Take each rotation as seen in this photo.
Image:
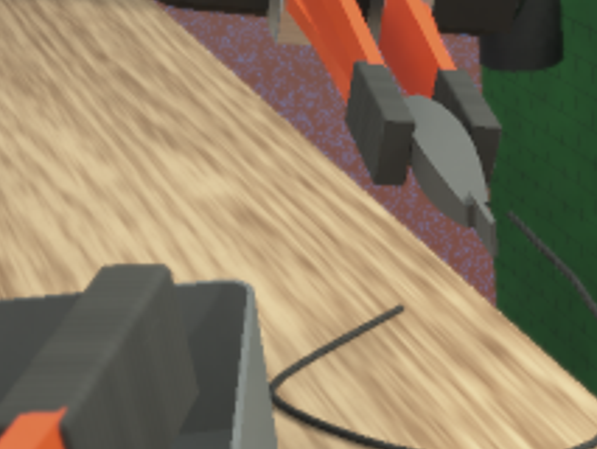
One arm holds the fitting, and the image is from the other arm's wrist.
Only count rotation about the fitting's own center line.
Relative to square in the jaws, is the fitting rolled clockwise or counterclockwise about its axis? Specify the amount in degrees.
Counterclockwise, 15 degrees
